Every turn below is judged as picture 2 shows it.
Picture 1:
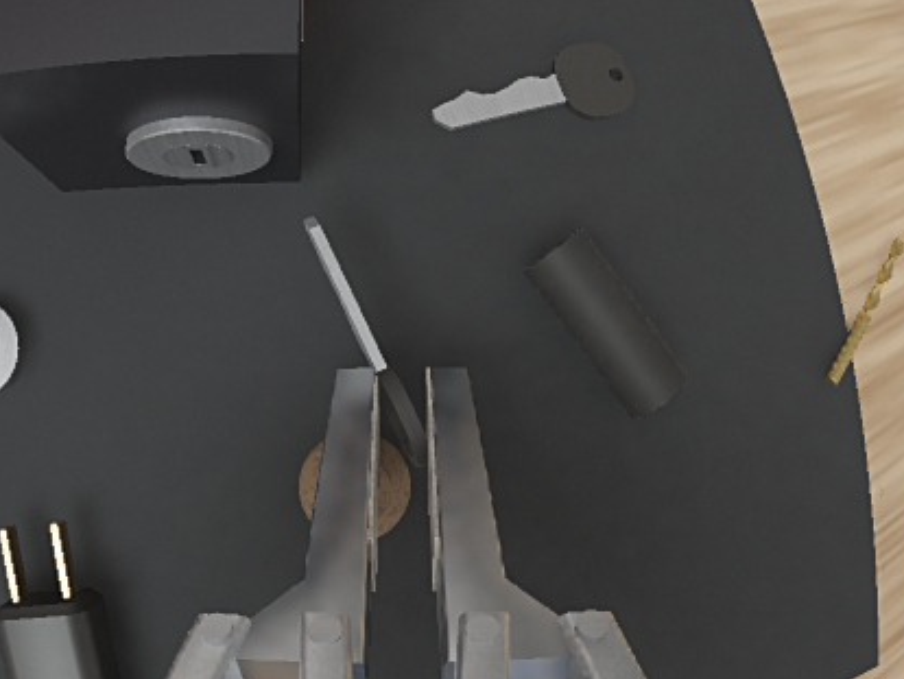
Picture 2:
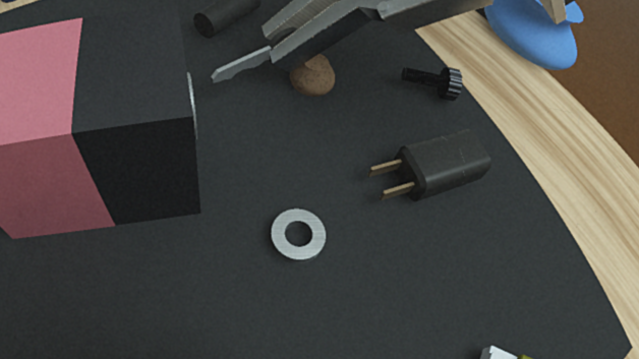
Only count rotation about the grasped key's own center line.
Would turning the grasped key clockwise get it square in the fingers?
Yes
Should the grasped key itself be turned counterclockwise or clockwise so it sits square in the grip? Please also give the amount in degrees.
7° clockwise
